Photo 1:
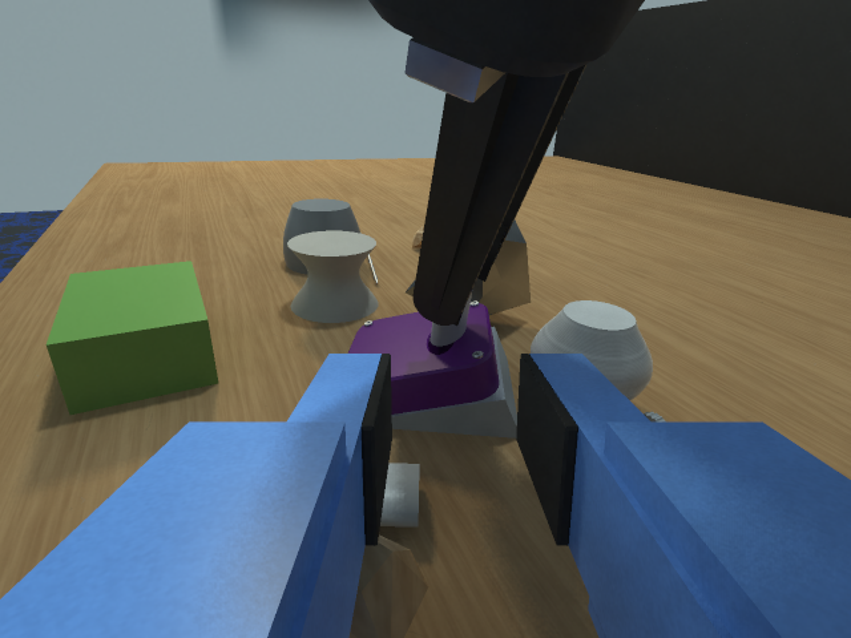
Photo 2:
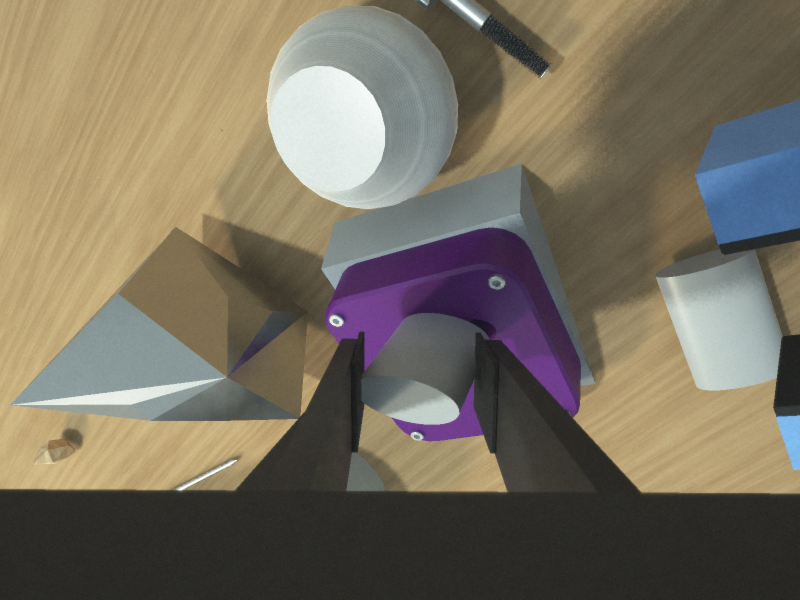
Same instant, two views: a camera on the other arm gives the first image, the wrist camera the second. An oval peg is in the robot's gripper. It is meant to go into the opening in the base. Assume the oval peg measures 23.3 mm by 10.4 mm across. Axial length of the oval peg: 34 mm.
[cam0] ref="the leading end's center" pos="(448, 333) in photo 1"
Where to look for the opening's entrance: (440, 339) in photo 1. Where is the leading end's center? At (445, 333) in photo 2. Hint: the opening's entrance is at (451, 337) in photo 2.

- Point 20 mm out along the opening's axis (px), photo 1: (429, 294)
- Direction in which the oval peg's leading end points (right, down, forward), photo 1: [-0.11, 0.87, 0.48]
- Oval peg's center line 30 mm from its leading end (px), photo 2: (411, 390)
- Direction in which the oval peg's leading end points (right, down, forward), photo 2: [0.30, -0.37, 0.88]
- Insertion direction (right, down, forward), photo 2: [0.21, -0.66, 0.72]
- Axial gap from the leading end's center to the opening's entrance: 2.2 mm
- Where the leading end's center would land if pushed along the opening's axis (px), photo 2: (446, 327)
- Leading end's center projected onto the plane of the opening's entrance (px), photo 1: (449, 337)

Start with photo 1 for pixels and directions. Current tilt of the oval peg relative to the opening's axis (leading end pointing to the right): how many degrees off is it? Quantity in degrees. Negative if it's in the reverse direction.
-19

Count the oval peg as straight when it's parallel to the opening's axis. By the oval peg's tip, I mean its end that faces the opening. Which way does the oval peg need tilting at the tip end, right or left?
Right

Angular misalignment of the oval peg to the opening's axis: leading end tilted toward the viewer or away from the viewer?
Away

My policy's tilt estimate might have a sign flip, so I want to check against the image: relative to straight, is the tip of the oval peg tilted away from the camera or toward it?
The tip is tilted away from the camera.

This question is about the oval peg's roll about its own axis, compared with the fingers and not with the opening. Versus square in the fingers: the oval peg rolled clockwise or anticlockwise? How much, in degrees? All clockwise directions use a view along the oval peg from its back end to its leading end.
Clockwise, 4°

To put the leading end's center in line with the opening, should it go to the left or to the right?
Left

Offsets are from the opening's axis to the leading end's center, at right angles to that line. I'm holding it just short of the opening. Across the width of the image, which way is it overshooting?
To the right.

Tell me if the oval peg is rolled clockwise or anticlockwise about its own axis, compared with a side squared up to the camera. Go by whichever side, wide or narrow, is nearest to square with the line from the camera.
Clockwise

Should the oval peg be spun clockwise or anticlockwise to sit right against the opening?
anticlockwise
